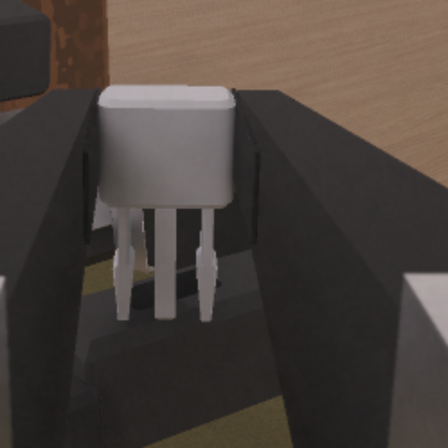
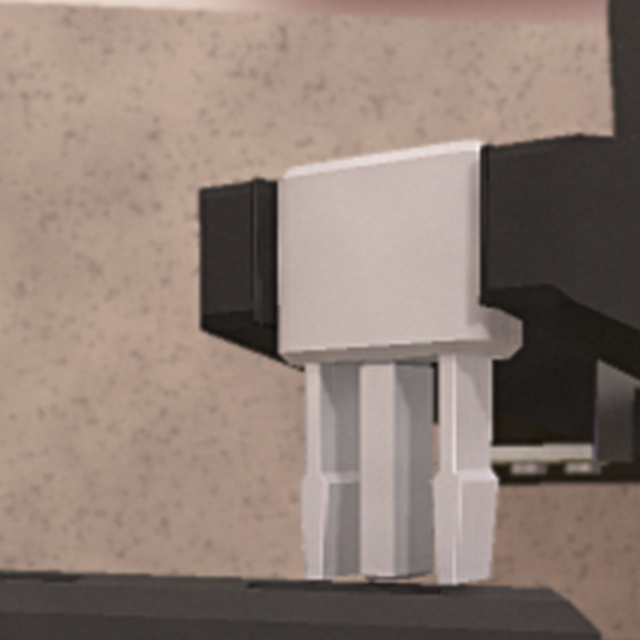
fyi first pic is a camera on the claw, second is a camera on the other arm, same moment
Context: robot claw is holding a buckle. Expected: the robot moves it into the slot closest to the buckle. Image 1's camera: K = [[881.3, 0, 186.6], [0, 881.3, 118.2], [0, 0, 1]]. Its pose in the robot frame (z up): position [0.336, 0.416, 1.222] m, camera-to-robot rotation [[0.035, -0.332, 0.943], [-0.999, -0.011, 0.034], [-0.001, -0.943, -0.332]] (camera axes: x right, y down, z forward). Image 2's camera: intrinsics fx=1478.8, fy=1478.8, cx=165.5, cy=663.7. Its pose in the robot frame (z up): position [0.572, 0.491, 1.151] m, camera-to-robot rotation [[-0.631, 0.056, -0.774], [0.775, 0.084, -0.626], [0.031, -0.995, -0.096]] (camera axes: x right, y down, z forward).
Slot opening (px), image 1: [170, 288]
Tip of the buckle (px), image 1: [164, 309]
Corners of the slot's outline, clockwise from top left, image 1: [115, 291], [200, 266], [225, 285], [136, 311]
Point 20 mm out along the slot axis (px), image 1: [167, 176]
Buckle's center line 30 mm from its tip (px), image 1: [166, 128]
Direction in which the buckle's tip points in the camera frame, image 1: [-0.02, 0.96, 0.28]
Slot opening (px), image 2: [345, 588]
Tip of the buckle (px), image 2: [397, 578]
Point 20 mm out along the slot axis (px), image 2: [355, 347]
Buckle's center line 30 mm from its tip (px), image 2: [398, 229]
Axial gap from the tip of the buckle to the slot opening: 0 mm
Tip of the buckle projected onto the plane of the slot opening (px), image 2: [396, 583]
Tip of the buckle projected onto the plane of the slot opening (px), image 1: [164, 311]
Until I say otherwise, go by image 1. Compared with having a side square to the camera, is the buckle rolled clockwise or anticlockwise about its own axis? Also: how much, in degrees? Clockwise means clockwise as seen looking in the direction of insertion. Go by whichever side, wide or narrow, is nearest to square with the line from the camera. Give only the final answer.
0°
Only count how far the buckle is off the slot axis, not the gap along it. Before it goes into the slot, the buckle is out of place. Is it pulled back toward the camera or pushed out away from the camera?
Pulled back
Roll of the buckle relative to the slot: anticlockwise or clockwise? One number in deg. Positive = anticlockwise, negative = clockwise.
-29
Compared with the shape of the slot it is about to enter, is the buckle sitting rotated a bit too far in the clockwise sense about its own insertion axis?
Yes
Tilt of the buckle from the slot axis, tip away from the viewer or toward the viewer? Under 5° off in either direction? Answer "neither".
neither
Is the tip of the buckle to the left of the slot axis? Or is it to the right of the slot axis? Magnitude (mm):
Left, 1 mm
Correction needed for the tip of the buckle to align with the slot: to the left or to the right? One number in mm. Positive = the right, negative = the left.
1
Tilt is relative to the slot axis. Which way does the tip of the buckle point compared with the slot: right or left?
Left
